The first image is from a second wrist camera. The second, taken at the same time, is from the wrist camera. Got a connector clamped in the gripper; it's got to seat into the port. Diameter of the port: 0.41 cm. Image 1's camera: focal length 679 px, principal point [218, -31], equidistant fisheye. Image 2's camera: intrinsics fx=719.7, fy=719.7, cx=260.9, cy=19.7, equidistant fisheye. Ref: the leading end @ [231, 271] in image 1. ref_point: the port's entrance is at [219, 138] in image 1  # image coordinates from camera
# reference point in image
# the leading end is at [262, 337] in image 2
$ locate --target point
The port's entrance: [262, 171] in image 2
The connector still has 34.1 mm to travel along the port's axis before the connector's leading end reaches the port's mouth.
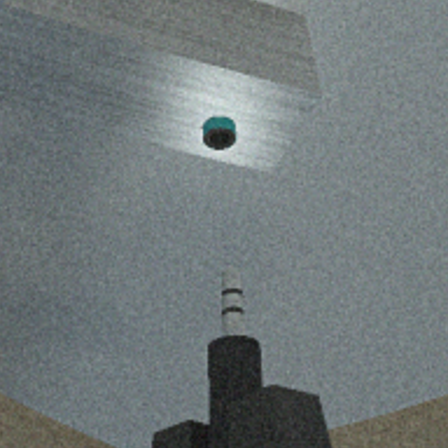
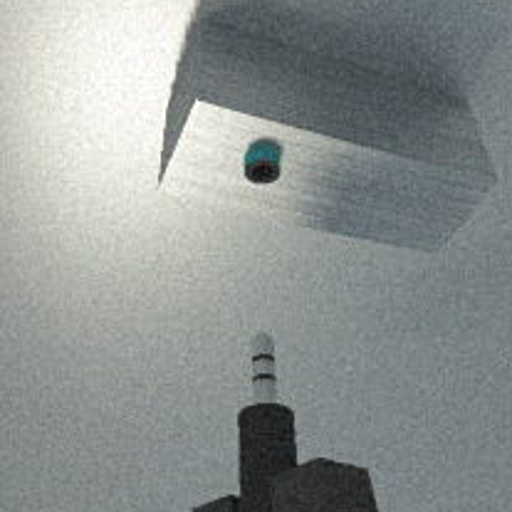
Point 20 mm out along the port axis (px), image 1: [222, 217]
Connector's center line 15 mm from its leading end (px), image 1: [234, 351]
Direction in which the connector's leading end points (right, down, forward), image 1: [-0.02, -0.55, 0.84]
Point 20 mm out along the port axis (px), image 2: [266, 255]
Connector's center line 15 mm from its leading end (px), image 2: [266, 421]
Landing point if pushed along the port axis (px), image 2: [256, 184]
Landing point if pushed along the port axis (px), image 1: [225, 127]
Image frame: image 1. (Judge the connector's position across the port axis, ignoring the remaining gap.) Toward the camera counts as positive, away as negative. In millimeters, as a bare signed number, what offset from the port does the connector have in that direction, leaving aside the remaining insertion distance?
3.2
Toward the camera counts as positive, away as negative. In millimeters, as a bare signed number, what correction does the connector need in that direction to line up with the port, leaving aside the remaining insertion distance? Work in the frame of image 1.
-3.2
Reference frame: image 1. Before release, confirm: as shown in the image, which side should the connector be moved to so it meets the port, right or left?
Left
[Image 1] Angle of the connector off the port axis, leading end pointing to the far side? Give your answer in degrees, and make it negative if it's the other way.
-1
